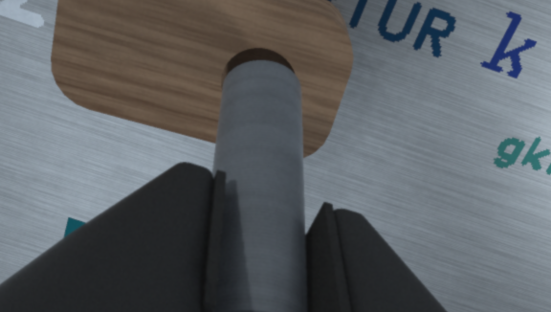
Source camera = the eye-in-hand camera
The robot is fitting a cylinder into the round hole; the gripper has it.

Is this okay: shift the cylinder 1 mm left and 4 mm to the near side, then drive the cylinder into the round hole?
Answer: Not yet. That move goes the wrong way. Tilt the cylinder's back end 5° left and 21° to the near side, pivoting on its tip. Shift the cylinder 1 mm left and 4 mm to the far side. Then push it straight in.
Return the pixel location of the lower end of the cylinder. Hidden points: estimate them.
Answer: (262, 86)
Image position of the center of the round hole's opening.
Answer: (258, 84)
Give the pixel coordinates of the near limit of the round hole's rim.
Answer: (265, 48)
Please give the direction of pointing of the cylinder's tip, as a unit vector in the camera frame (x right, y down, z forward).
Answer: [0.04, -0.69, 0.72]
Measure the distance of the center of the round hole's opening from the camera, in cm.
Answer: 13.4 cm
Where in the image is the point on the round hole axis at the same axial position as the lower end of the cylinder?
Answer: (255, 100)
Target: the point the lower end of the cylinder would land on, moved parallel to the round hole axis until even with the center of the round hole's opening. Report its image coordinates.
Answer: (264, 71)
